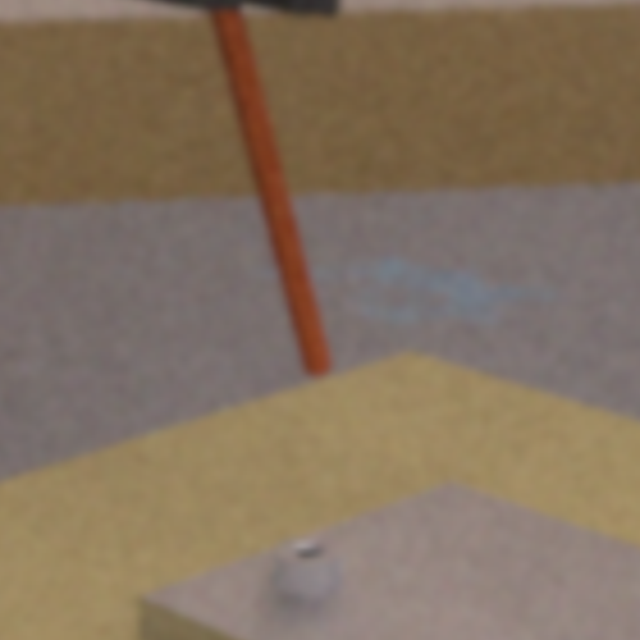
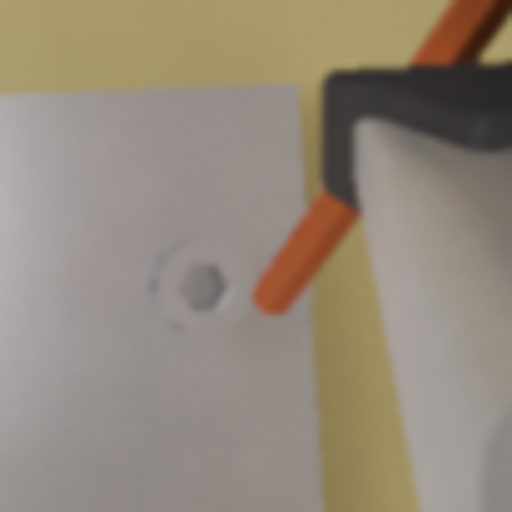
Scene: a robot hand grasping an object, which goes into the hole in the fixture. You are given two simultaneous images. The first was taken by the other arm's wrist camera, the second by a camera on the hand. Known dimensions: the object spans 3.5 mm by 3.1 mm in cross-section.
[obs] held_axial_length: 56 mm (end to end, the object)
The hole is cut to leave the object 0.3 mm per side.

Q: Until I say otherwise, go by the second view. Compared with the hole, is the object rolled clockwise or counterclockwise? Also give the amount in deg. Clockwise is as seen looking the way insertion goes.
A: Can't tell exactly from this view: probably between 26 deg clockwise and 4 deg counterclockwise. A closer look or another angle would help.
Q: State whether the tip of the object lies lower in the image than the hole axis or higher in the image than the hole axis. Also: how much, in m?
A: 0.000 m
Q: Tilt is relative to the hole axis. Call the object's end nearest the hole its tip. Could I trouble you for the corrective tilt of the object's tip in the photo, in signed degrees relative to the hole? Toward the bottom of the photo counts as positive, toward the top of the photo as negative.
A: -21°
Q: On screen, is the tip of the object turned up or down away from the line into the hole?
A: down
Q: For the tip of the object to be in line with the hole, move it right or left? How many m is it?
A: 0.000 m
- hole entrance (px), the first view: (309, 550)
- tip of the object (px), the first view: (319, 370)
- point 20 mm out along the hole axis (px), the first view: (316, 392)
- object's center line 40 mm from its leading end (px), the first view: (238, 61)
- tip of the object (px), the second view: (271, 297)
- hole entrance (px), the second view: (207, 287)
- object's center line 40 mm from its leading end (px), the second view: (427, 83)
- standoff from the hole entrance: 0.023 m
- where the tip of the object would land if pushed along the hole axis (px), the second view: (206, 288)
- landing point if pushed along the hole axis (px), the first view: (310, 550)
